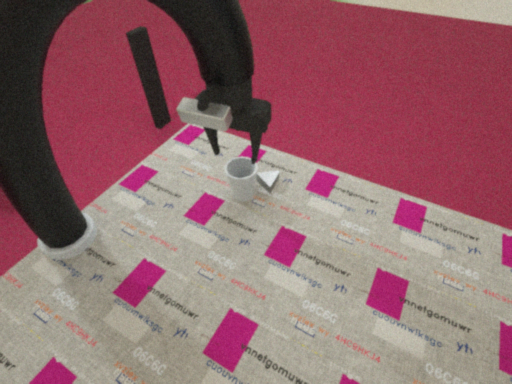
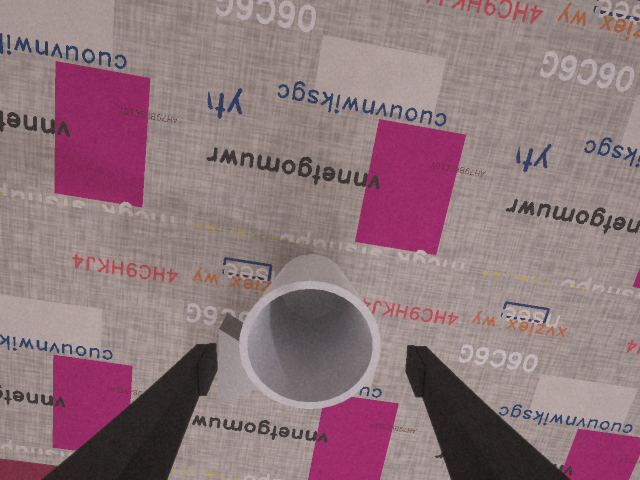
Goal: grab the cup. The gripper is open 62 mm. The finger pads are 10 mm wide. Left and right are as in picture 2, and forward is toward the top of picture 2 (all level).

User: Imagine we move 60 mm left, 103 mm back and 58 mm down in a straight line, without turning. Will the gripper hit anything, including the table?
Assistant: No.
